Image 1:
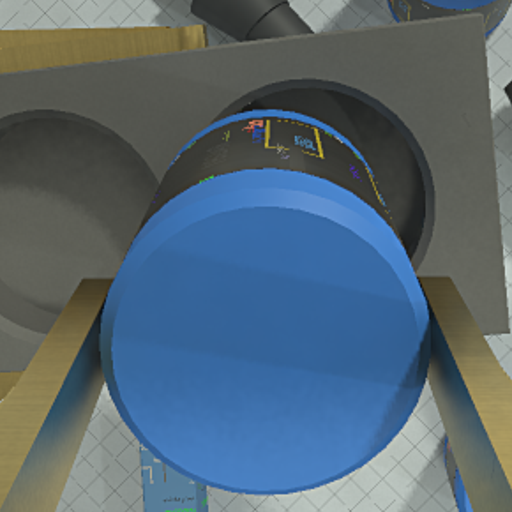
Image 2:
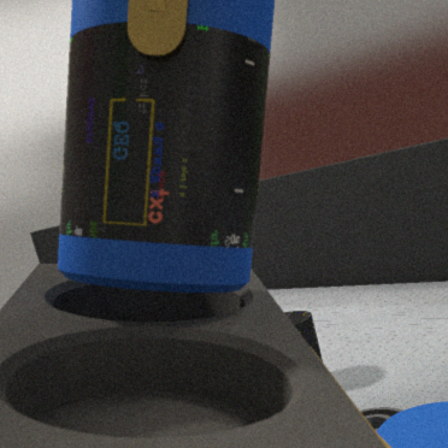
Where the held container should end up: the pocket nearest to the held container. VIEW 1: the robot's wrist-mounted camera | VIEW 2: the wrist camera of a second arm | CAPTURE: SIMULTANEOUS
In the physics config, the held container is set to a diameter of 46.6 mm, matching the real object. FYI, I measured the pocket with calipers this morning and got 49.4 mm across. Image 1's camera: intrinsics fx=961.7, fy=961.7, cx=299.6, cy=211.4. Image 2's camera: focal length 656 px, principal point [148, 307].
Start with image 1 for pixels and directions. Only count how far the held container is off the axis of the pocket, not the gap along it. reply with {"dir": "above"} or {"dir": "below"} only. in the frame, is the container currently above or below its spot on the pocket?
{"dir": "below"}
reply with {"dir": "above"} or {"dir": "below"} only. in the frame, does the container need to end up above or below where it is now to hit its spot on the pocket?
{"dir": "above"}
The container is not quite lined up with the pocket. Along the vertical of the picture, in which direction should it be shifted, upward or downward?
Upward
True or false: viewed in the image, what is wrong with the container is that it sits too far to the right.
False
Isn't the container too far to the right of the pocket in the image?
No
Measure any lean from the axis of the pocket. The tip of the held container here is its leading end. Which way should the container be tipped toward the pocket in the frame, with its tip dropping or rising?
dropping
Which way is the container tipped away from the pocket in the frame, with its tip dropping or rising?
rising
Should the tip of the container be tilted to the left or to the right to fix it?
The tip should be tilted to the right.
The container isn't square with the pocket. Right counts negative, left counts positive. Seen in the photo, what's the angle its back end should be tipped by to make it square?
8°
